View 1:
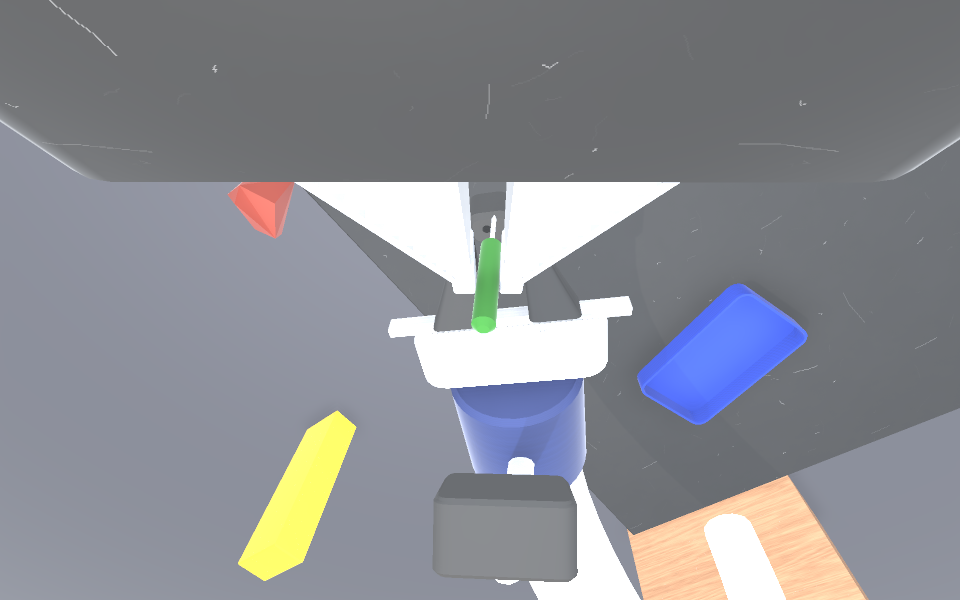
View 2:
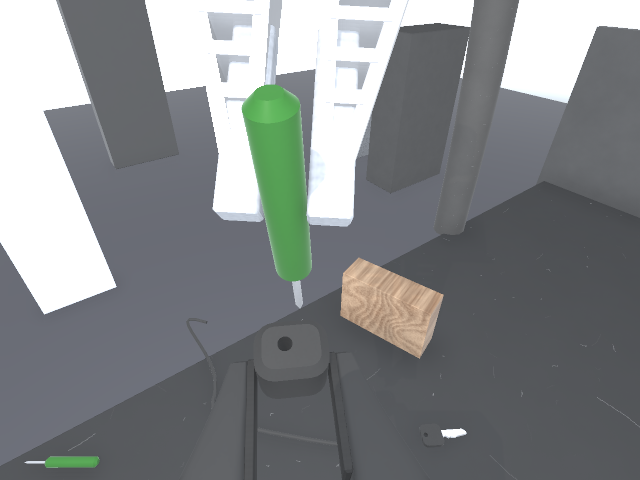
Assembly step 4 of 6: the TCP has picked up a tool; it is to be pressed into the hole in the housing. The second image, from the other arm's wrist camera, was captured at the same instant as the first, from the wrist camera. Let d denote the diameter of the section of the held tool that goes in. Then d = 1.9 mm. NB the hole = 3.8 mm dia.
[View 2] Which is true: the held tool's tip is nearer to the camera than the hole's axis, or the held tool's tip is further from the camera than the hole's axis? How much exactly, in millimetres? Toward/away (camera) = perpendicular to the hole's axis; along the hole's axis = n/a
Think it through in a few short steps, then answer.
View 2: tip at [299, 308], hole at [284, 343]
View 1: tip at [494, 215], hole at [486, 229]
Let g be the gap along the axis, d the offset away from view 2's camera, and s the offset to the right in view 2
s ≈ 4.2 mm
In view 2 it looks 8.2 mm out along the axis: 0.38 g + 0.92 d - 0.05 s = 8.2
In view 1 it looks -5.6 mm out along the axis: 0.59 g - 0.8 d - 0.12 s = -5.6
Solving: g = 2.4 mm, d = 8.1 mm
Answer: 8.1 mm further
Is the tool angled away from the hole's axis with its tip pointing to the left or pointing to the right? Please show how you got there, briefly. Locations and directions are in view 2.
Tip at [299, 308]
50 mm back along its center line: [278, 156]
If it were straight, that would be at [297, 153]
The difference has a component of 19.9 px to the left
At about 6.57 px/mm, that's 19.9 / 6.57 = 3.0 mm
Its tail end leans asin(3.0 / 50) = 3° that way, so its tip points to the right
Answer: Right
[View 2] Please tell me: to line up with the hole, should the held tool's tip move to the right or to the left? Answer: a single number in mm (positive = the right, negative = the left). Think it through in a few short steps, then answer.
Tip at [299, 308], hole at [284, 343]
Gap along the axis ≈ 2.4 mm
Pushed straight in, it lands at [300, 312]
Its miss has a component of 16.6 px to the right
Scale that way ≈ 3.94 px/mm
Offset = 16.6 / 3.94 = 4.2 mm
Answer: -4.2
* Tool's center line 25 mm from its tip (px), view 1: [490, 255]
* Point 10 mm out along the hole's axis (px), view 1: [486, 244]
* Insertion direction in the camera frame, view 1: [0.02, -0.70, 0.71]
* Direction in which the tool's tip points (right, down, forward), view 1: [0.08, -0.71, 0.70]
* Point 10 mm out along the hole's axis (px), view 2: [283, 326]
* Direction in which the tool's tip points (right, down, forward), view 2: [0.03, 0.63, 0.78]
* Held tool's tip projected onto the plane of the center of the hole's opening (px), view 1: [494, 211]
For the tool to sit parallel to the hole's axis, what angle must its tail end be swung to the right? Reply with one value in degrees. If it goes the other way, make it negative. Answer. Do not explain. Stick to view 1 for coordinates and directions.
3
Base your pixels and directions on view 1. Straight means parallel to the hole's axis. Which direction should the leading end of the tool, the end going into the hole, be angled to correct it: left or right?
left
